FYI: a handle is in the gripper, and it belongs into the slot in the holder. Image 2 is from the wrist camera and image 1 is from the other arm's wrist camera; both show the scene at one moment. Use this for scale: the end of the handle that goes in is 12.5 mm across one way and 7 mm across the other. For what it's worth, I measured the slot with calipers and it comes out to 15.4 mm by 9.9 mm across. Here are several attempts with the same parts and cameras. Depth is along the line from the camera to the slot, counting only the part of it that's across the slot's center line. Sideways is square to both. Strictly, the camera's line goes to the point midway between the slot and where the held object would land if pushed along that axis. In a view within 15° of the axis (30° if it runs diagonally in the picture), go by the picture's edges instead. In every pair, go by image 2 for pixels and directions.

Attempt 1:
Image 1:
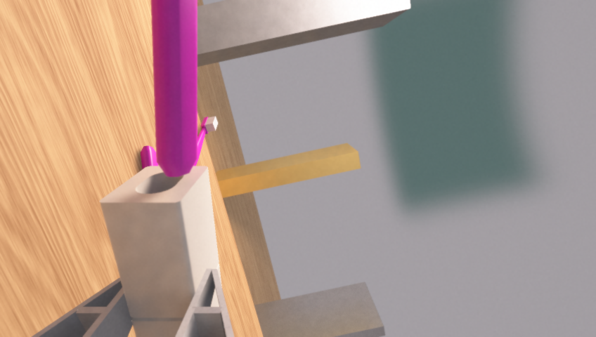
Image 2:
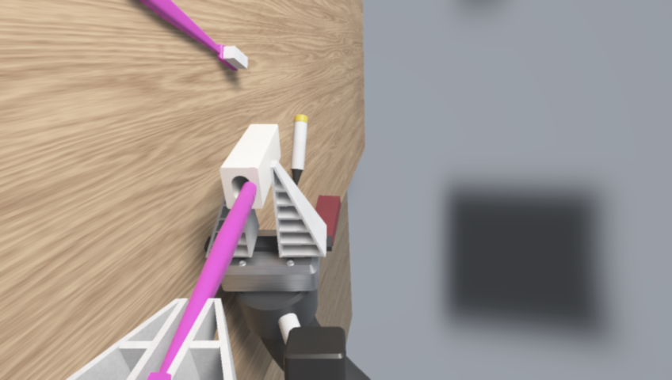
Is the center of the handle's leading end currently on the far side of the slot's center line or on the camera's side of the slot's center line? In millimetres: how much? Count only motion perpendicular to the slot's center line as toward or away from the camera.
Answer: camera's side, 3 mm
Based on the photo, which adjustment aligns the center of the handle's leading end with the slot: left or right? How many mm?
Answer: left, 4 mm
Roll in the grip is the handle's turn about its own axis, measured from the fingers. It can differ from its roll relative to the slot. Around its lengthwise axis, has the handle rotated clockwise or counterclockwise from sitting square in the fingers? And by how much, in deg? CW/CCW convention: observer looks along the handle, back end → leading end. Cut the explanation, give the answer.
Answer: clockwise, 15°
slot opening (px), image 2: (241, 188)
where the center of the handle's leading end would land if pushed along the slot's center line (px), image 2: (251, 188)
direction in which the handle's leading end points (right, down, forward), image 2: [-0.08, -0.37, 0.93]

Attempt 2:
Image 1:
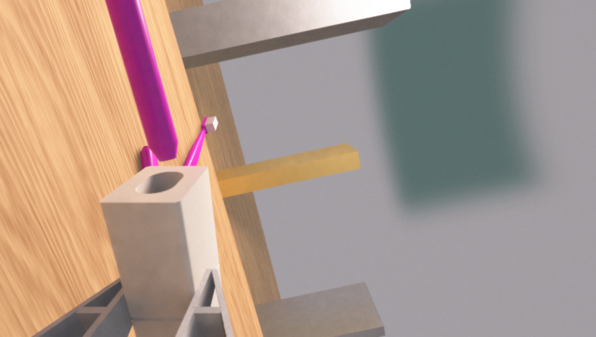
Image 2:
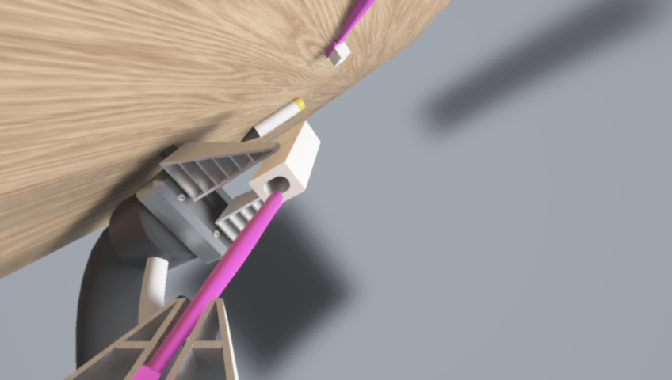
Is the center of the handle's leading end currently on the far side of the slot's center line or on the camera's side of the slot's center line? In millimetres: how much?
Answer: far side, 3 mm
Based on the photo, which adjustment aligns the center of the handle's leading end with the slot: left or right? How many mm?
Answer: left, 2 mm
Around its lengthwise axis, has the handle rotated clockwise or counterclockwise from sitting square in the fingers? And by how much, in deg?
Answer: clockwise, 32°
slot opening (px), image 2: (276, 186)
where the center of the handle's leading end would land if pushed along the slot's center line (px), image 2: (278, 192)
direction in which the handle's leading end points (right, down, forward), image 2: [0.07, -0.31, 0.95]

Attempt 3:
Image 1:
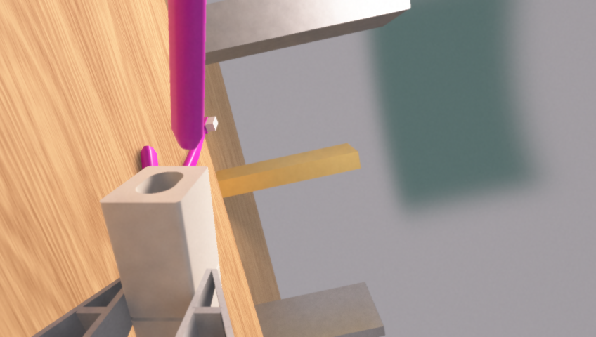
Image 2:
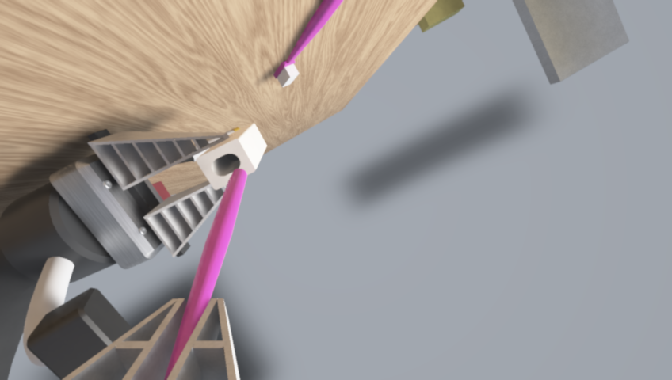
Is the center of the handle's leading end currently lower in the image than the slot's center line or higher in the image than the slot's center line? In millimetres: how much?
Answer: lower, 4 mm
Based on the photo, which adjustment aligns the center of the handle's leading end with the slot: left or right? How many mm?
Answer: left, 8 mm
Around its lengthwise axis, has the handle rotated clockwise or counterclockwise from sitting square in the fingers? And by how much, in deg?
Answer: clockwise, 32°
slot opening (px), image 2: (226, 164)
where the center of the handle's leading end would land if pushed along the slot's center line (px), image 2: (241, 171)
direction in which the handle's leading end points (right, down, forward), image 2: [-0.13, -0.45, 0.88]

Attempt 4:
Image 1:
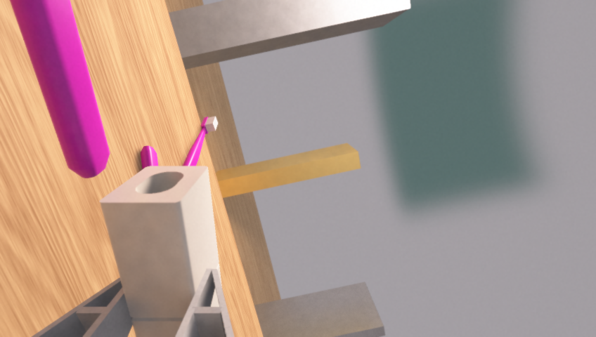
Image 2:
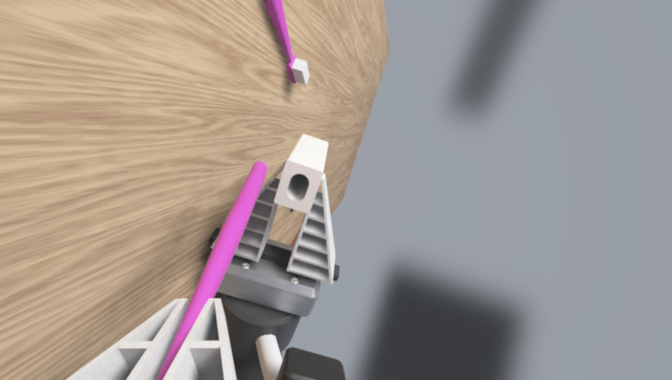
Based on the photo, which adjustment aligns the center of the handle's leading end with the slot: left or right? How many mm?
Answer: right, 21 mm
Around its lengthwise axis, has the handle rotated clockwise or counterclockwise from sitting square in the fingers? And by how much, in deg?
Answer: clockwise, 19°
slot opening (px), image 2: (297, 187)
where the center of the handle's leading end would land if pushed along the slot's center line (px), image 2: (261, 168)
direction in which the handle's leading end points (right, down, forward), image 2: [0.00, -0.49, 0.87]

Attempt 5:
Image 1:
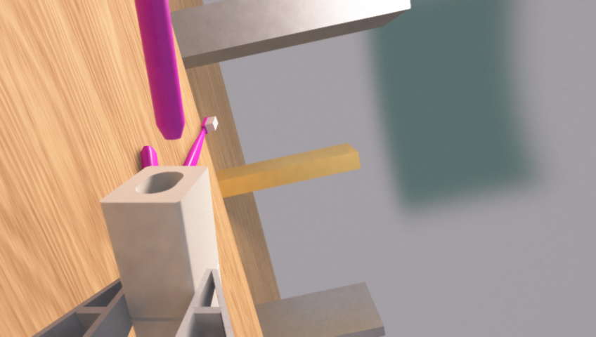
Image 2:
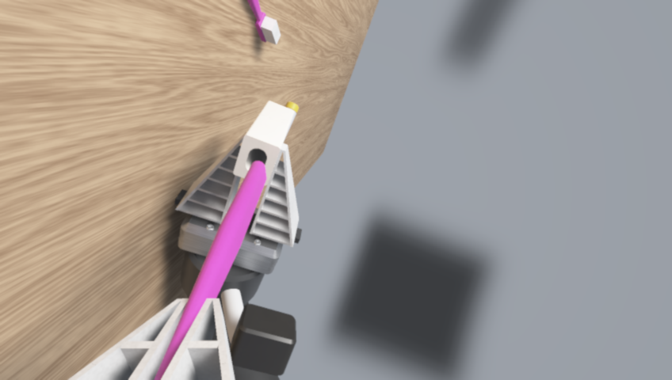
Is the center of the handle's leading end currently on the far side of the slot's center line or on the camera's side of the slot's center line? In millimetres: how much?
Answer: camera's side, 3 mm
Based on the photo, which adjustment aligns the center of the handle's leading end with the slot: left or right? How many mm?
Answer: left, 4 mm
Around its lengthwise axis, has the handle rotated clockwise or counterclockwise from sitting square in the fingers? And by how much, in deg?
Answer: 0°
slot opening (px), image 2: (256, 161)
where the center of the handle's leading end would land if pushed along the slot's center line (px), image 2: (264, 159)
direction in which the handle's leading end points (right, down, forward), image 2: [0.00, -0.49, 0.87]
